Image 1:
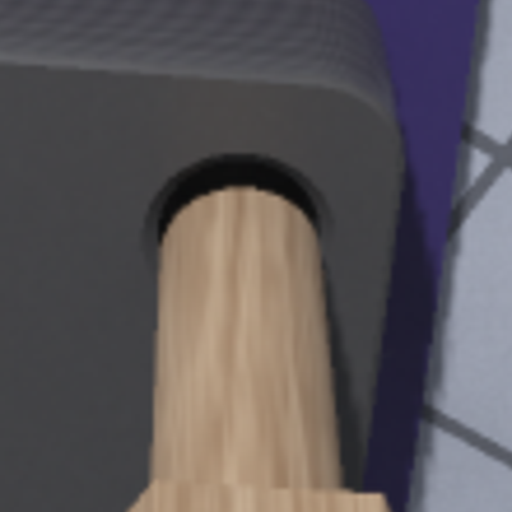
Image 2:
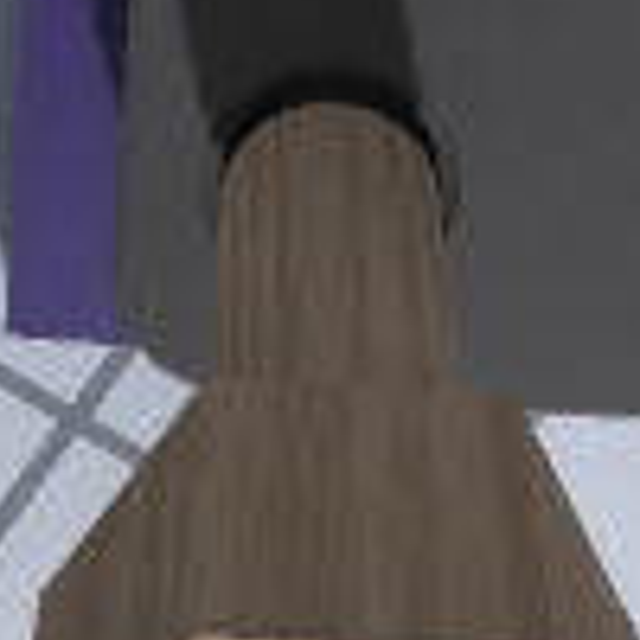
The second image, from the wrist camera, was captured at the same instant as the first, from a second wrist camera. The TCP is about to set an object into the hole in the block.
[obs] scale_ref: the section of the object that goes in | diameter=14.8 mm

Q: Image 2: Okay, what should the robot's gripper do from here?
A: It's lined up and straight, so slide it straight in.
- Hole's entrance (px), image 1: (239, 240)
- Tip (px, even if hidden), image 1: (240, 253)
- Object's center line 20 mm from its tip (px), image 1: (243, 365)
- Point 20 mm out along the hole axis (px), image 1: (242, 349)
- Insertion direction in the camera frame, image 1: [-0.01, -0.33, 0.94]
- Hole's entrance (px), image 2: (329, 183)
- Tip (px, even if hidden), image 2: (329, 198)
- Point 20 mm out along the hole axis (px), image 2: (332, 301)
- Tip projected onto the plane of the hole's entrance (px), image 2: (328, 183)
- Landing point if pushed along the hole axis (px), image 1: (239, 240)

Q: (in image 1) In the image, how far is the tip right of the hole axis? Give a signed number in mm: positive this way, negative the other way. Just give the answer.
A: 0
